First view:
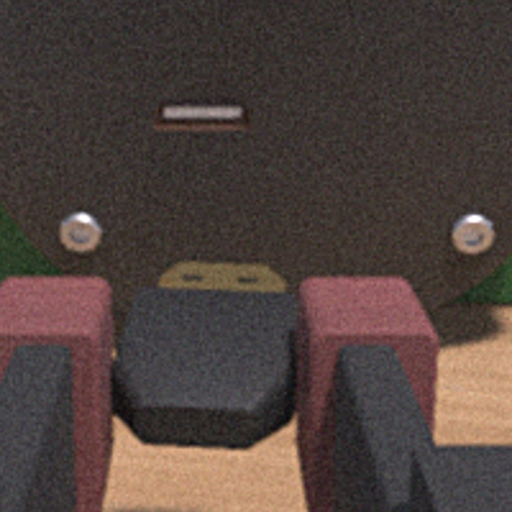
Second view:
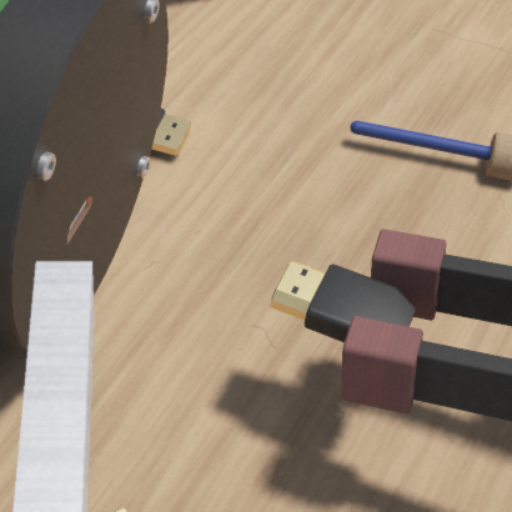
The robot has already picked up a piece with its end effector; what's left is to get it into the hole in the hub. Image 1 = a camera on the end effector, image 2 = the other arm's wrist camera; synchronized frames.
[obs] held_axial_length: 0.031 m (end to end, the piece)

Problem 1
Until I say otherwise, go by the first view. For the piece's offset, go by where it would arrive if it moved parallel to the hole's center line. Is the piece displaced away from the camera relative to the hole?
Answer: Yes
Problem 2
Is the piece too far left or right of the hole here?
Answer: right
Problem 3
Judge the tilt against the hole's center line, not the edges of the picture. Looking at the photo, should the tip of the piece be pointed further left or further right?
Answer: It should be pointed further left.
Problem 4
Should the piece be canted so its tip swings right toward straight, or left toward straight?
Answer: Left
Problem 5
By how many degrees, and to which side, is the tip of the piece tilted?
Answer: 4° to the right
